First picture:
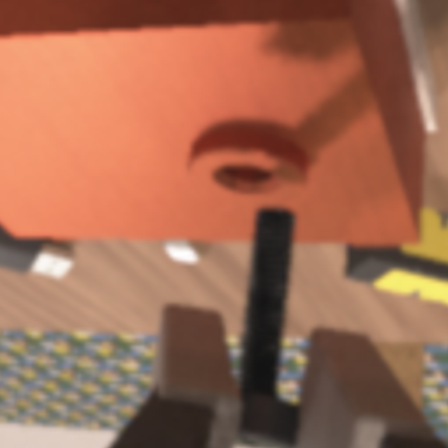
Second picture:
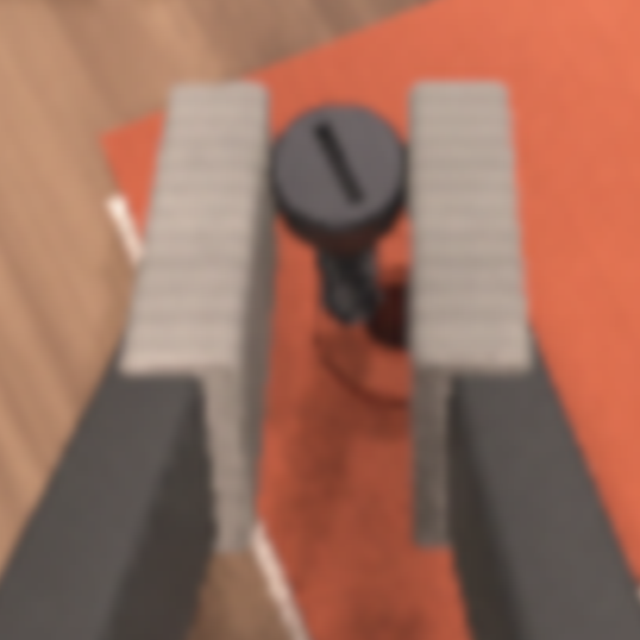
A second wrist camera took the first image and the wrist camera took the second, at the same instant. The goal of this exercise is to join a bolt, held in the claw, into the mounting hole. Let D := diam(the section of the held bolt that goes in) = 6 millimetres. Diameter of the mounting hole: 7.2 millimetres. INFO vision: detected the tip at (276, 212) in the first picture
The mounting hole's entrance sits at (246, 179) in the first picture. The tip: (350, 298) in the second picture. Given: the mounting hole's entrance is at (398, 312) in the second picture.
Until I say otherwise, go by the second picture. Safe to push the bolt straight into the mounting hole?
No. Tilt the bolt's tail end 4° nearer to the camera, pivoting on its tip. Shift the bolt 5 mm to the right. Then slide it straight in.
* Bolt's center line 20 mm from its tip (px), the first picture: (260, 358)
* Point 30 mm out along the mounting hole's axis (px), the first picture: (216, 396)
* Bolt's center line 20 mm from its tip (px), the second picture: (343, 215)
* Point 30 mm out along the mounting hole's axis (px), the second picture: (405, 209)
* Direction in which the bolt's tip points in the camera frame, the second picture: [-0.01, 0.44, 0.90]
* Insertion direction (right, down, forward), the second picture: [-0.03, 0.38, 0.92]
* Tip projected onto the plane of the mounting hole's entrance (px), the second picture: (350, 309)
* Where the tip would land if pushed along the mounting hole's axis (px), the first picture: (279, 186)

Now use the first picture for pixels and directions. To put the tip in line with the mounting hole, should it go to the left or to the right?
Left
